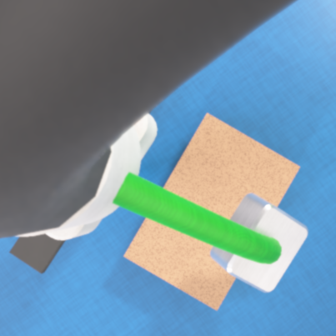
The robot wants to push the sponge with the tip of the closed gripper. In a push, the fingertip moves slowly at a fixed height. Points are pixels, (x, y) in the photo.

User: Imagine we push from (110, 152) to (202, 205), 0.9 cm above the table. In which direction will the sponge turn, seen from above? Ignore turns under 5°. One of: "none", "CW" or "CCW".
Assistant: none

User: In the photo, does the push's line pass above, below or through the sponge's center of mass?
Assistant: Through it

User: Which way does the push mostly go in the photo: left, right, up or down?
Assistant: right
